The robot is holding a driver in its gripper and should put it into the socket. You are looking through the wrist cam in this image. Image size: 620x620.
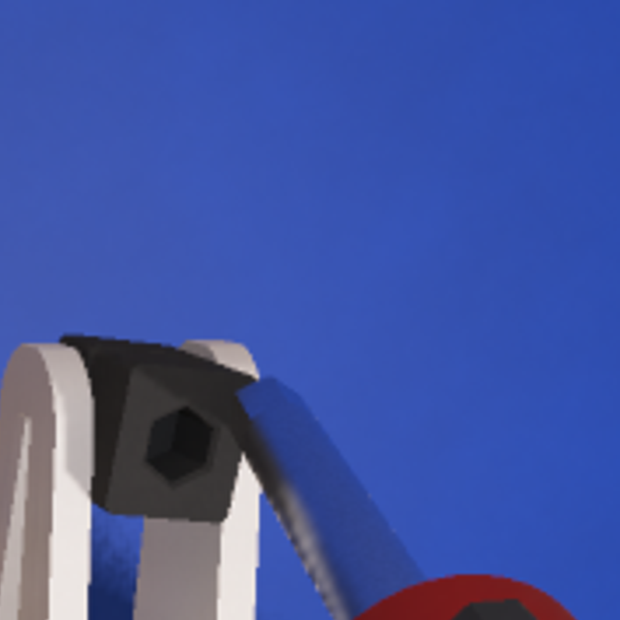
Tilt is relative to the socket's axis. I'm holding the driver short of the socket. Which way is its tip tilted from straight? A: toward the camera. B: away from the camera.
B
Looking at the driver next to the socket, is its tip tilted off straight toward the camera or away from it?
Its tip is tilted off away from the camera.
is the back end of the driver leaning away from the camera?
no
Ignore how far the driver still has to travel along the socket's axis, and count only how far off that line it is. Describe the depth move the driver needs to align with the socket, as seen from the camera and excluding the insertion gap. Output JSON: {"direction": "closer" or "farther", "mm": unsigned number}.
{"direction": "closer", "mm": 6.8}
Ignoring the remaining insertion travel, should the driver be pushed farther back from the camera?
No.
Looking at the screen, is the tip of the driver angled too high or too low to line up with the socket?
Too high
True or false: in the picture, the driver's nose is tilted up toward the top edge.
True
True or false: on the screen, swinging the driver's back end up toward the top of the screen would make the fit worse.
False
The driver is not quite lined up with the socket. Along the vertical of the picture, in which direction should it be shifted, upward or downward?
Downward
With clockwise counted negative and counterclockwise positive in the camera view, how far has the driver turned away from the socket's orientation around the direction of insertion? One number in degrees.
+6°
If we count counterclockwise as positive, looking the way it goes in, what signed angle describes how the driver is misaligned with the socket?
6°
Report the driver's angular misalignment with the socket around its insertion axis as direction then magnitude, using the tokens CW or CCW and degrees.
CCW 6
